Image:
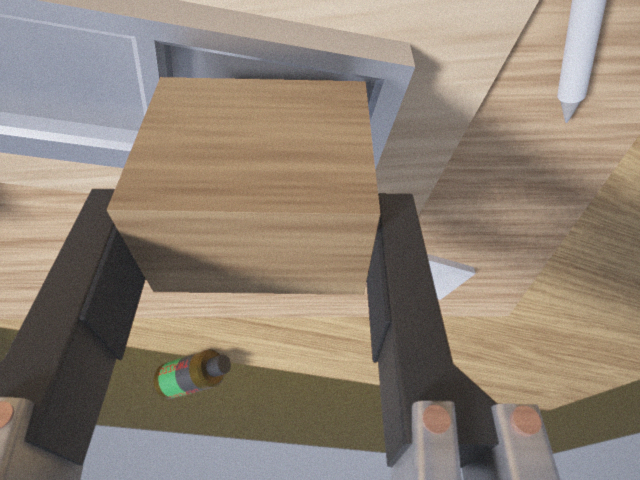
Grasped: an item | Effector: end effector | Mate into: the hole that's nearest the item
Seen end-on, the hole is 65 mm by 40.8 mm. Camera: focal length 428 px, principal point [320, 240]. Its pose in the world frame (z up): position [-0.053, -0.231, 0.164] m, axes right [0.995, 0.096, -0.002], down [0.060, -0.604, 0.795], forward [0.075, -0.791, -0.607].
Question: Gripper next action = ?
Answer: Twist the item 9° clockwise, as seen from its rear end. Shift the item 4.4 mm farther from the camera. Then slide it straight in.

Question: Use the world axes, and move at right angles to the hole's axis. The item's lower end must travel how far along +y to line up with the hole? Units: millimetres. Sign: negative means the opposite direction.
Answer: -4.4

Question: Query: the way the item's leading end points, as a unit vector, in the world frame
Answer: [0.00, 0.00, -1.00]

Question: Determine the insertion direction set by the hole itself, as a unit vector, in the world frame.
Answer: [0.00, 0.00, -1.00]

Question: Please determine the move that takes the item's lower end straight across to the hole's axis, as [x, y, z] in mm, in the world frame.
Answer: [-0.8, -4.4, 0.0]

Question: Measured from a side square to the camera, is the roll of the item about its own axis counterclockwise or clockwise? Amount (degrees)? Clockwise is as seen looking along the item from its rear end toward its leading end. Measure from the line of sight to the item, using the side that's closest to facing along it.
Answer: 10° counterclockwise
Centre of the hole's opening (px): [267, 121]
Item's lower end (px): [267, 128]
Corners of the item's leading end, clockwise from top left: [160, 76], [365, 81], [354, 169], [187, 166]
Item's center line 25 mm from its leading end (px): [261, 184]
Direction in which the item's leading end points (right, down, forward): [0.00, -0.80, 0.61]

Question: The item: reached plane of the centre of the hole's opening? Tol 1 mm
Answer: No
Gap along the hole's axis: 9.2 mm
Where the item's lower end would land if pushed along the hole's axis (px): [269, 110]
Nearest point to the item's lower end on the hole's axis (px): [265, 138]
